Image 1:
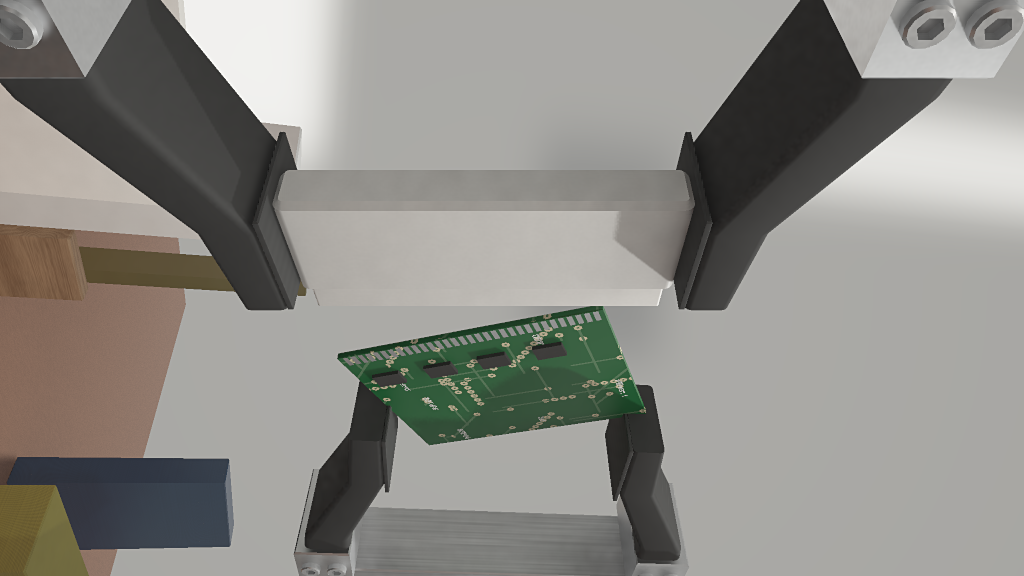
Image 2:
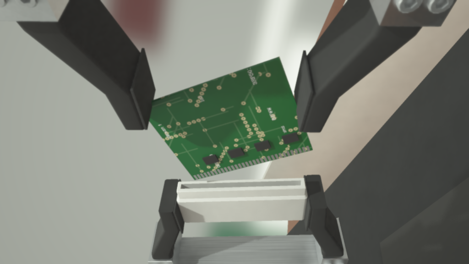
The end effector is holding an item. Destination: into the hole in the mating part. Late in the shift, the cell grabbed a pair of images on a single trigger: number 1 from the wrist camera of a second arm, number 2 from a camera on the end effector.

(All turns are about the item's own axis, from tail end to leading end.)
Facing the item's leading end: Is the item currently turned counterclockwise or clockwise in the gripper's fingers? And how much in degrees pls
counterclockwise, 1°
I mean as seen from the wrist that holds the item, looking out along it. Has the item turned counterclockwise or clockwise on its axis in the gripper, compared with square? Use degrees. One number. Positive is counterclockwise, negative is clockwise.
-1
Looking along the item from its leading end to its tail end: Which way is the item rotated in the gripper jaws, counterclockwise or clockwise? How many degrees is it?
counterclockwise, 1°
